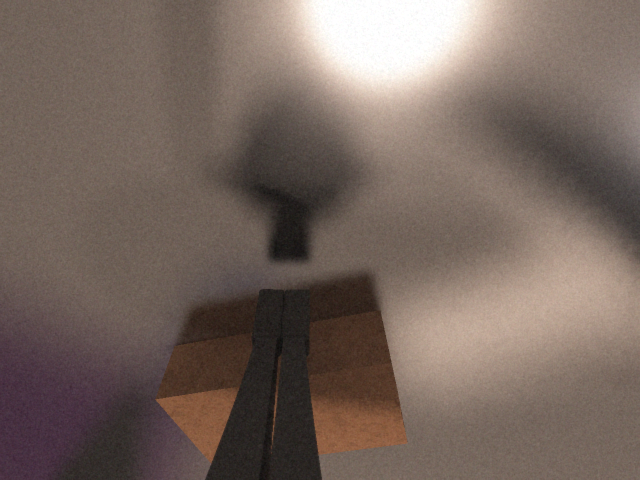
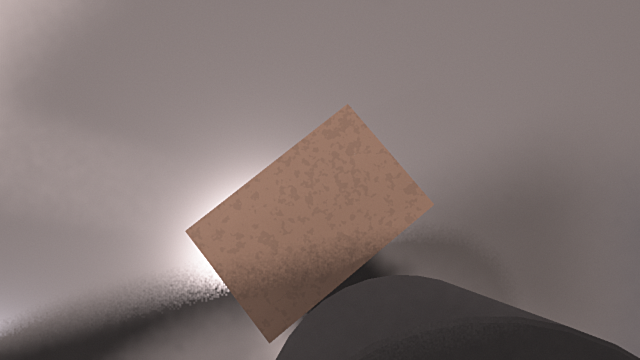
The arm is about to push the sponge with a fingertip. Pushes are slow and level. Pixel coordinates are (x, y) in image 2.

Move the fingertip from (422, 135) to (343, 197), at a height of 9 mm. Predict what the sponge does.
It slides along with almost no turn.
